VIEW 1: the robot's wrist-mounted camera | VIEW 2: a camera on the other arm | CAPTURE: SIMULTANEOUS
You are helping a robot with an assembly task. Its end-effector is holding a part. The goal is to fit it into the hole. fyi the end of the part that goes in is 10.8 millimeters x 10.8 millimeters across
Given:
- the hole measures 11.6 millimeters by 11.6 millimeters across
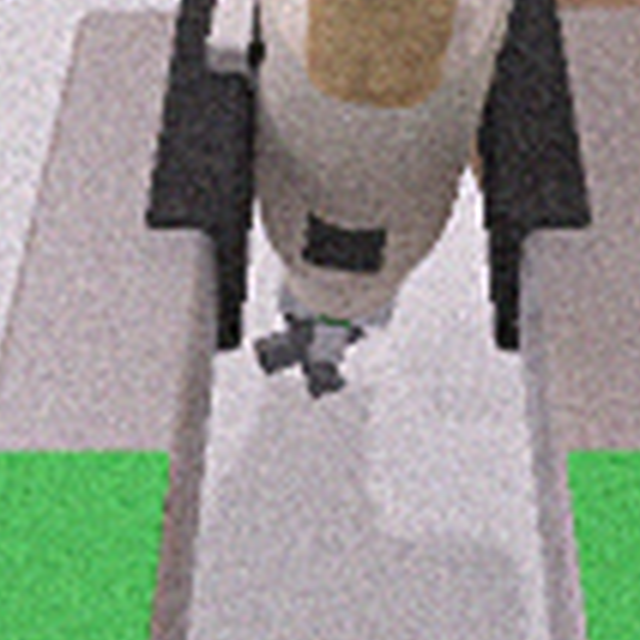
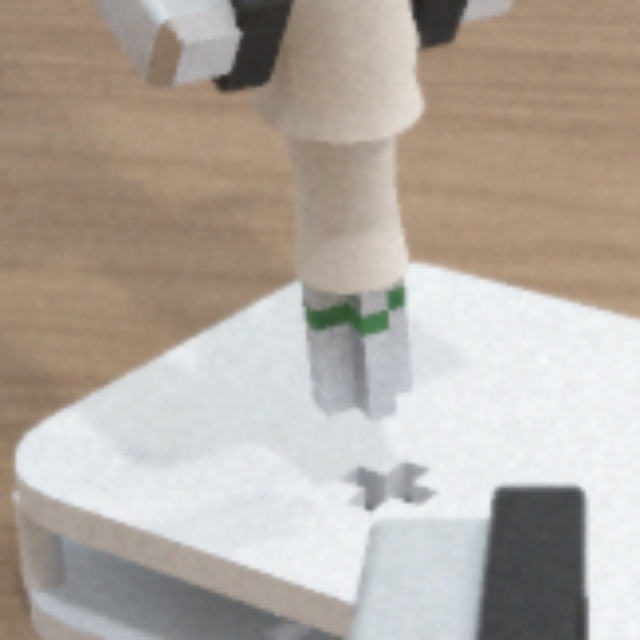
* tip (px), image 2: (363, 398)
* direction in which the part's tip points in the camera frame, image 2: [0.02, 0.89, 0.45]
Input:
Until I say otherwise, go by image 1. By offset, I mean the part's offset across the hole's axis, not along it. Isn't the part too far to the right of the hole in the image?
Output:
Yes
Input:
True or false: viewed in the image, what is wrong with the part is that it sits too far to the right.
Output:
True
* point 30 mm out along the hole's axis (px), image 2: (379, 247)
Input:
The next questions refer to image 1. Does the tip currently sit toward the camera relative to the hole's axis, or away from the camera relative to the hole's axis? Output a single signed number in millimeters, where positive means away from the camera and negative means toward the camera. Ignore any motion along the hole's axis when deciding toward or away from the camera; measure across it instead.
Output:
-0.5
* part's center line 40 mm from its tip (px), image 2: (334, 69)
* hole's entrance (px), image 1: (311, 339)
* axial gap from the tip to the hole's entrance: 12.0 mm
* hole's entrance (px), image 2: (388, 485)
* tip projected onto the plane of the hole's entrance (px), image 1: (336, 342)
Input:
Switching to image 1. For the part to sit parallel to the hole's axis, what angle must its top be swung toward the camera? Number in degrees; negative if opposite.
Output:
+1
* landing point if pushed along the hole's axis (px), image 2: (367, 491)
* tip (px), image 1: (335, 306)
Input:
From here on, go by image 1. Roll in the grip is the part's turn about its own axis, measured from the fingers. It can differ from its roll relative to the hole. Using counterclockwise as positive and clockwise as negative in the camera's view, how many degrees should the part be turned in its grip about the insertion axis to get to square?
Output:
+8°
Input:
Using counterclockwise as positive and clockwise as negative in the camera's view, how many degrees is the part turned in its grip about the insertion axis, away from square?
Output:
-8°
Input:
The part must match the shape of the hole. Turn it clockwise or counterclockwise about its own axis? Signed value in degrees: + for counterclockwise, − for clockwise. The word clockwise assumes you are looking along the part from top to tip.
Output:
+29
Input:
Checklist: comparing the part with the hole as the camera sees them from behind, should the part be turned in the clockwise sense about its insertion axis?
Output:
No
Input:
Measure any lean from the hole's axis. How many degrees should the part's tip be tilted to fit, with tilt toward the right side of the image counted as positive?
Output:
4°
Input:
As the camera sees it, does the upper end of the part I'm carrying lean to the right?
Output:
Yes
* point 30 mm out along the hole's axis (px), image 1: (303, 241)
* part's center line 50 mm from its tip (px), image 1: (369, 87)
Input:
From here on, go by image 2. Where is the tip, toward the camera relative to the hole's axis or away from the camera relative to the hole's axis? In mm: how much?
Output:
toward, 1.1 mm
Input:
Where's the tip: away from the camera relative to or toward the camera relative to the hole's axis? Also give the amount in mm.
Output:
toward, 1.1 mm
